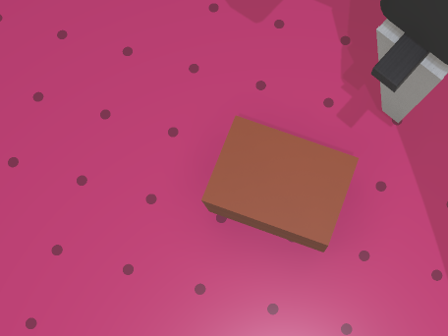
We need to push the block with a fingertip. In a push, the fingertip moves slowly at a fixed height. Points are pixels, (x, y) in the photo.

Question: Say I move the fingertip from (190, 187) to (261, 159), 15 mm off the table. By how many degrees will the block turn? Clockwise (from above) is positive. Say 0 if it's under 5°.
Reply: 22
